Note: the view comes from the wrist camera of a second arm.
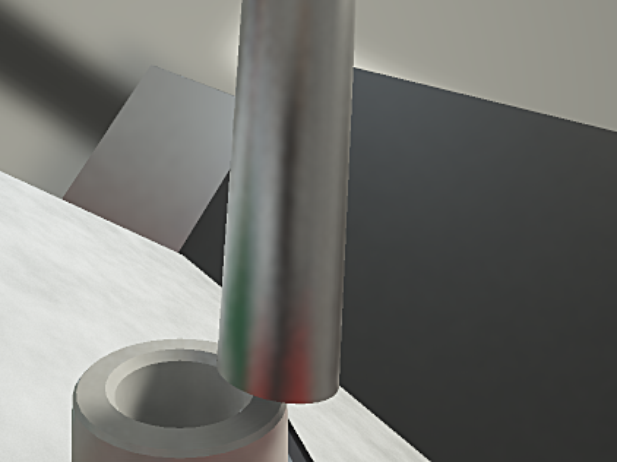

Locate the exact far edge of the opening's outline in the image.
(185, 352)
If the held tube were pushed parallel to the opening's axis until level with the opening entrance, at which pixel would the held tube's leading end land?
(276, 406)
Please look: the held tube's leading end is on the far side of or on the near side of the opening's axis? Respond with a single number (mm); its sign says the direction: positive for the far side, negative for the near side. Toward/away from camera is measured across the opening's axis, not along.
-3.6
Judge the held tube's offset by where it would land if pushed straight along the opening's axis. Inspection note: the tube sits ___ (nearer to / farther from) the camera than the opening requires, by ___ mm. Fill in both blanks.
Nearer to, 3.6 mm
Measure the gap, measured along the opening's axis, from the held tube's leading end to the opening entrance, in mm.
3.3
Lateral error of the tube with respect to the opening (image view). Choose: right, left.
Right
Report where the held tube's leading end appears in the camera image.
(276, 372)
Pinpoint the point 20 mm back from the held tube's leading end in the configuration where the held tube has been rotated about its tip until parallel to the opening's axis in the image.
(273, 164)
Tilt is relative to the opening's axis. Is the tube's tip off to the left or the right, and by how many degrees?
The left, 4°
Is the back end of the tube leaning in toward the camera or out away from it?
away
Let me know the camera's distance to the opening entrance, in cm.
5.7 cm
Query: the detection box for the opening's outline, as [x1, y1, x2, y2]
[114, 352, 245, 421]
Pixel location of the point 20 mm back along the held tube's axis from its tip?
(288, 165)
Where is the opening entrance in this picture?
(179, 382)
